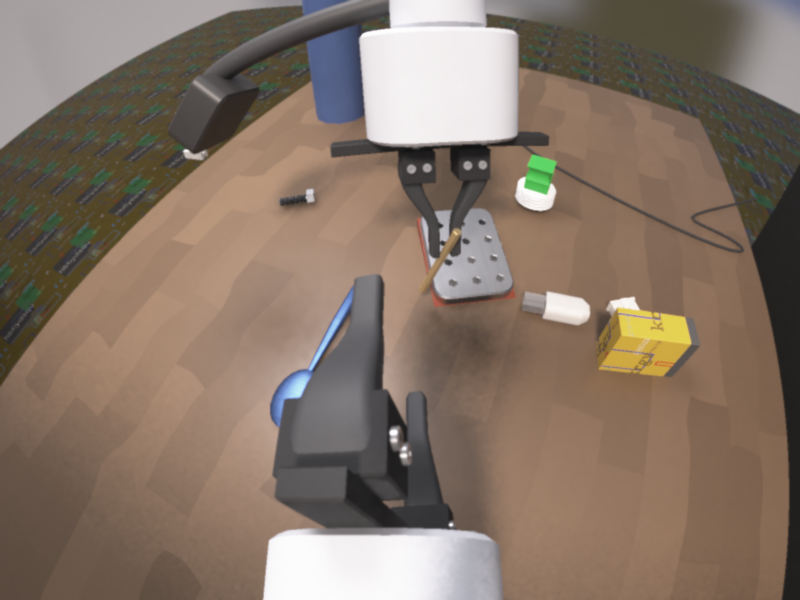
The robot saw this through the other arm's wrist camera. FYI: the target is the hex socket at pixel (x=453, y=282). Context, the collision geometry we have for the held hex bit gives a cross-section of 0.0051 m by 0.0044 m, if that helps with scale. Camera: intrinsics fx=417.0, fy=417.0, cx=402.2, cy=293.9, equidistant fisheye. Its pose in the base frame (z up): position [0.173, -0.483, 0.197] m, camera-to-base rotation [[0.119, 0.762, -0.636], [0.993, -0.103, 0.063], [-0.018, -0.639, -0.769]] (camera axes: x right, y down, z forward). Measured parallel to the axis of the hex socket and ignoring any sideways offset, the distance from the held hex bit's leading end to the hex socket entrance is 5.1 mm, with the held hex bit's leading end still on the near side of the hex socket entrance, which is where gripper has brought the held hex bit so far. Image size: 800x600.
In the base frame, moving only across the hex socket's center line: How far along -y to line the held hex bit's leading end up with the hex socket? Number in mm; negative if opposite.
-23.3
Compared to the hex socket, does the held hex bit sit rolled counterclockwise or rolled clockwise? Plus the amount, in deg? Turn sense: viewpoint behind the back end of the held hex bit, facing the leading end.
Can't tell exactly from this view: probably between 31° clockwise and 7° counterclockwise. A closer look or another angle would help.
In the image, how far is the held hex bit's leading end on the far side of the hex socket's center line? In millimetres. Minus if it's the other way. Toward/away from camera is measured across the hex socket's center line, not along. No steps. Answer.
-13.0
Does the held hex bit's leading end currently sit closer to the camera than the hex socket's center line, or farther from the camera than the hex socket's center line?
closer
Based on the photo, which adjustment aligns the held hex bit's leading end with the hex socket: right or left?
right
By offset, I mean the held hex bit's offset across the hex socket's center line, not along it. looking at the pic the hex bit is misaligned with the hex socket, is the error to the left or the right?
to the left
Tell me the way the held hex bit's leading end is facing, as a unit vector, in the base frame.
[-0.19, -0.26, -0.95]
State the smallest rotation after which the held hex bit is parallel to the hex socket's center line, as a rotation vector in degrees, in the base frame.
[15, -4, -2]
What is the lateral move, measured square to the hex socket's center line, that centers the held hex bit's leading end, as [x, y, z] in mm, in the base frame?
[-7.1, 23.3, 0.9]
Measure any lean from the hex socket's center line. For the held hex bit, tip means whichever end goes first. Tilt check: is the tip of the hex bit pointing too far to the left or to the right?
left
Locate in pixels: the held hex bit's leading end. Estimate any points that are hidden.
[421, 290]
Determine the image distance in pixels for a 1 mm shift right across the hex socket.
1.4
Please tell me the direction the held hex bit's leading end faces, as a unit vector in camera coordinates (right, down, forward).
[-0.26, 0.49, 0.83]
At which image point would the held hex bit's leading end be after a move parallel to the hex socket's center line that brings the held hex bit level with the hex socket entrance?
[421, 294]
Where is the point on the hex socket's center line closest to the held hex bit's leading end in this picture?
[453, 278]
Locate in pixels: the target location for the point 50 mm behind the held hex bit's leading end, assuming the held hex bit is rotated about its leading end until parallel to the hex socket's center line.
[424, 242]
